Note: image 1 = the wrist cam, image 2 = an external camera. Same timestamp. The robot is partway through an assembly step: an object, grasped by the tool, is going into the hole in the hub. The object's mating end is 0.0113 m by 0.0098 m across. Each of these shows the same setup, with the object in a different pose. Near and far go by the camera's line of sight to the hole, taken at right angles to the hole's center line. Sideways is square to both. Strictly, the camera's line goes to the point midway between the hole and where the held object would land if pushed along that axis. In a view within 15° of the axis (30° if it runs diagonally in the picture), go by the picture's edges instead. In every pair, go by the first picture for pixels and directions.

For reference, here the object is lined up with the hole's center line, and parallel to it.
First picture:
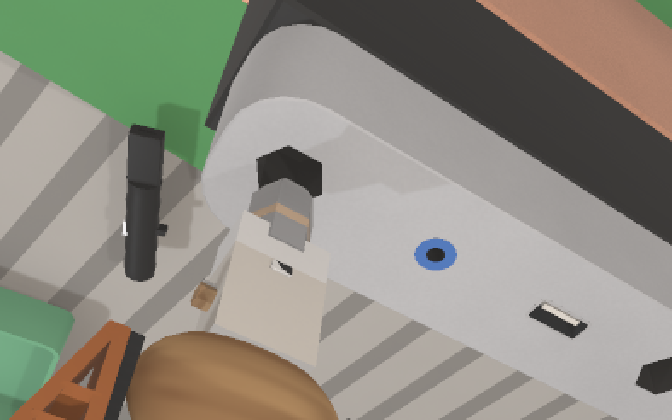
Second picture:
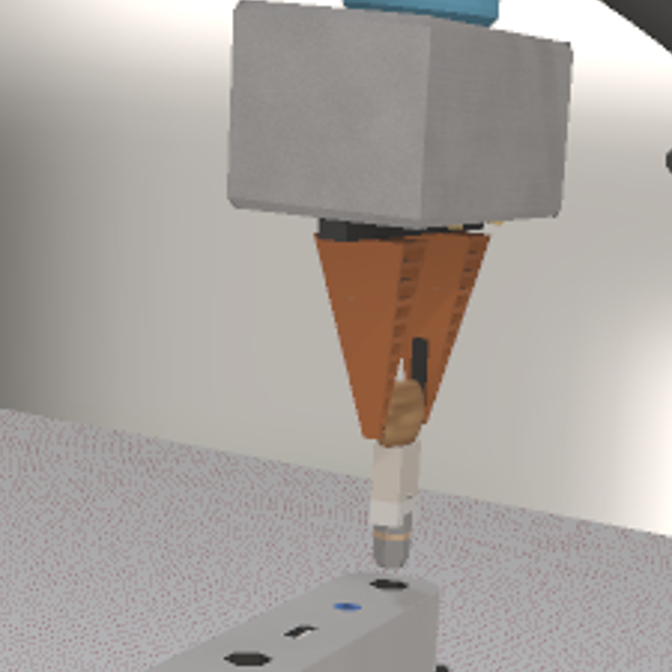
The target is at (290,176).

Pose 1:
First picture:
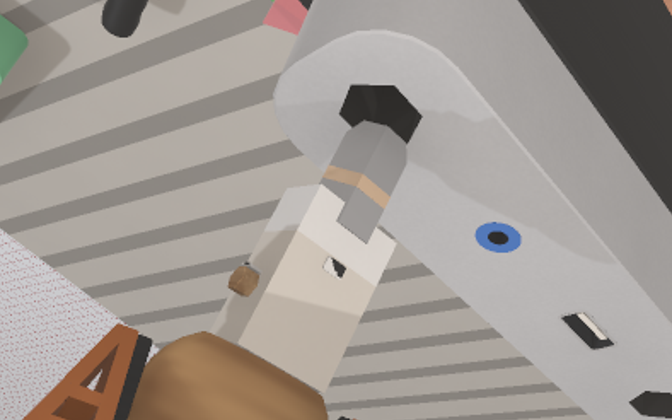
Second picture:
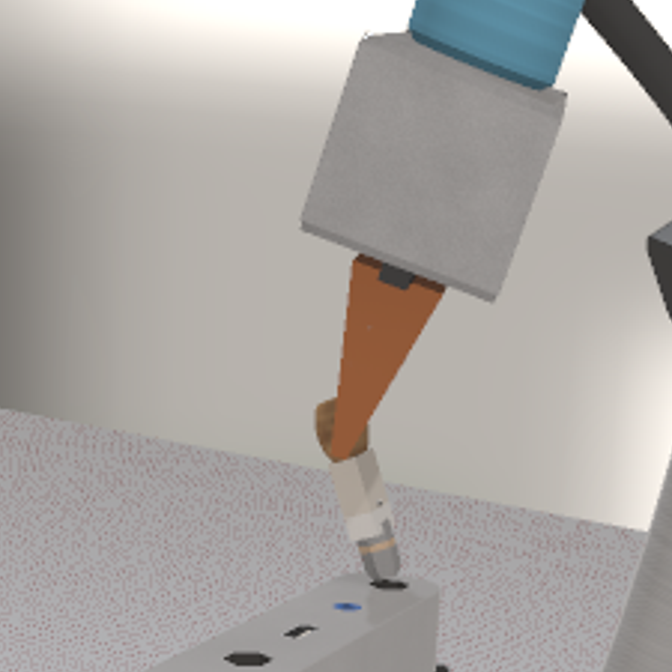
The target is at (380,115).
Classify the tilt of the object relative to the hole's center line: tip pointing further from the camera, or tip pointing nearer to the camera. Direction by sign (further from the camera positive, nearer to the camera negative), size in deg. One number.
-18
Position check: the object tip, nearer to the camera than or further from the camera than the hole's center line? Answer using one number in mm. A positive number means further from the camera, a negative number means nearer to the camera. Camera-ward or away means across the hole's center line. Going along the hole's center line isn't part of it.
1.3
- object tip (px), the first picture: (382,137)
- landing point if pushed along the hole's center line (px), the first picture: (386,124)
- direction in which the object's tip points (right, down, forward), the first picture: [0.39, -0.88, 0.29]

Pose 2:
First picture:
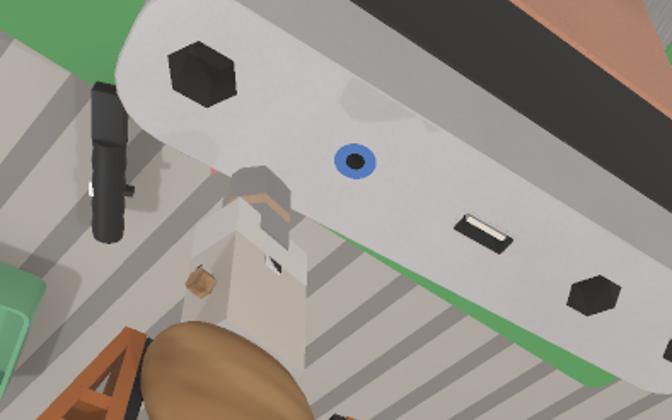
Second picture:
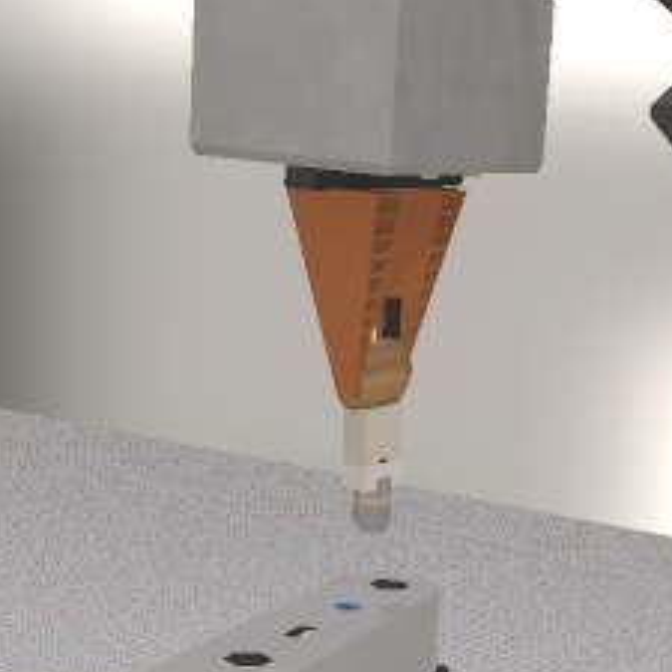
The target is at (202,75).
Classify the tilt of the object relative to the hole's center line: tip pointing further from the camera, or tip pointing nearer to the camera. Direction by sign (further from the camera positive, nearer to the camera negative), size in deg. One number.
-1
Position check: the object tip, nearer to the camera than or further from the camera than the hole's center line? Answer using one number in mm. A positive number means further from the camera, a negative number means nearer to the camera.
3.5
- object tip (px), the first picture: (258,182)
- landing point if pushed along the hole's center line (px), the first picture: (274,120)
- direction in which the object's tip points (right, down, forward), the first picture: [-0.10, -0.74, 0.66]

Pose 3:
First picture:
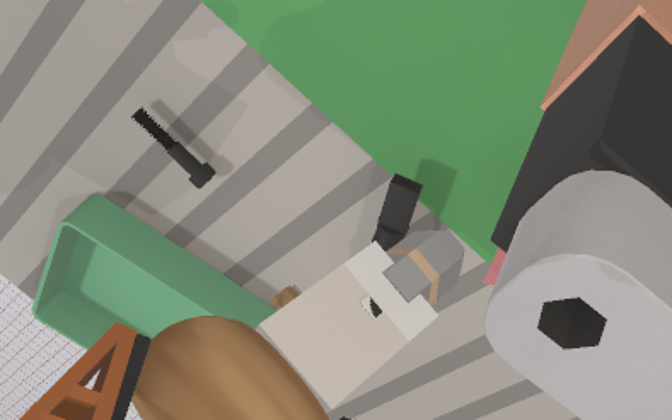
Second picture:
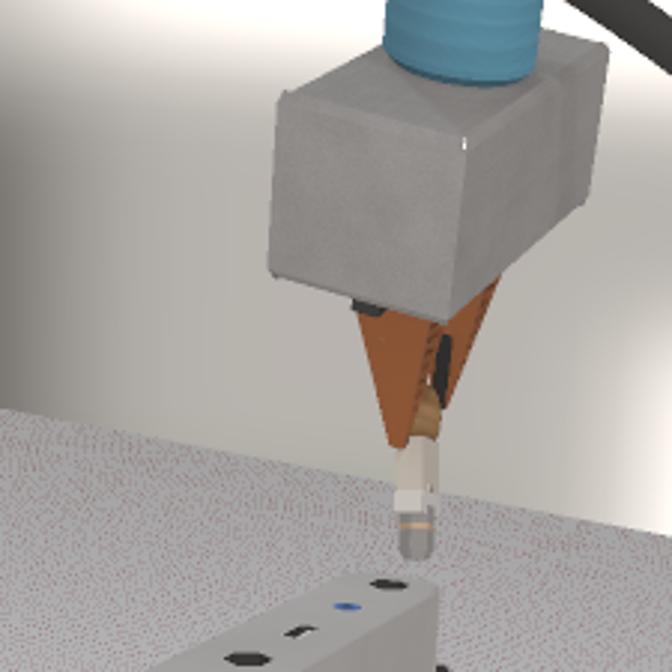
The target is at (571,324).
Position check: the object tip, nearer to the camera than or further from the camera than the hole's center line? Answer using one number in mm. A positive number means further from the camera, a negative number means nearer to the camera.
-8.7
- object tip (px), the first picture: (446,248)
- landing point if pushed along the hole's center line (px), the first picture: (451,239)
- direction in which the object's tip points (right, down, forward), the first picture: [0.58, -0.52, 0.63]

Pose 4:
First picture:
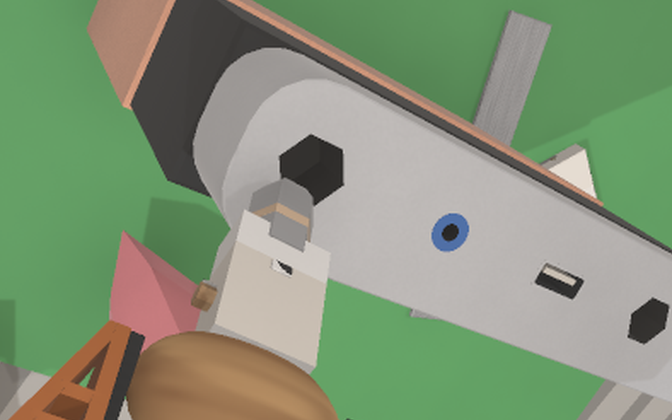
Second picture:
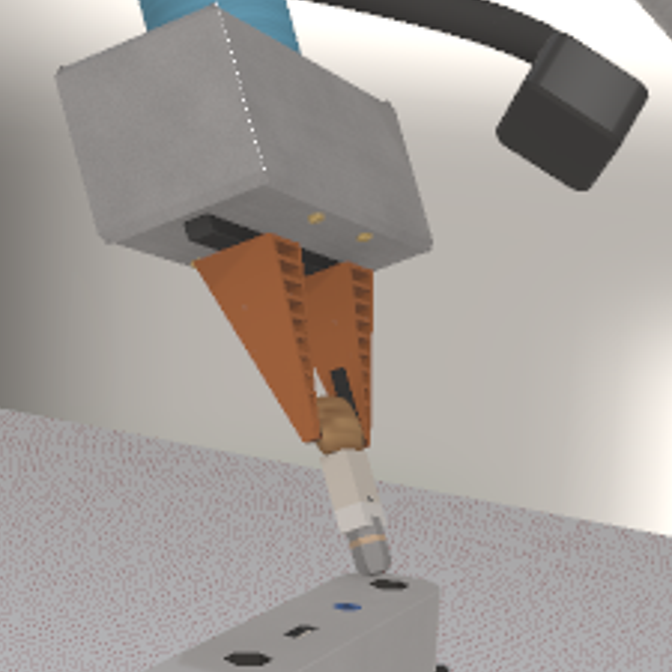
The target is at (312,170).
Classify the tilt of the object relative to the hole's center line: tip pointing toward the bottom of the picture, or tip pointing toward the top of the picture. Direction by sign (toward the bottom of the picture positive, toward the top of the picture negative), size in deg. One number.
-15
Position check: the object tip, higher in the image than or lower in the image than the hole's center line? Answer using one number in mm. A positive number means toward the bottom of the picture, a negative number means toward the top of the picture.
3.1
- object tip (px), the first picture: (285,196)
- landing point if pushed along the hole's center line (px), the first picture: (282,192)
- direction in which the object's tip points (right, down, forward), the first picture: [-0.03, -0.71, 0.71]
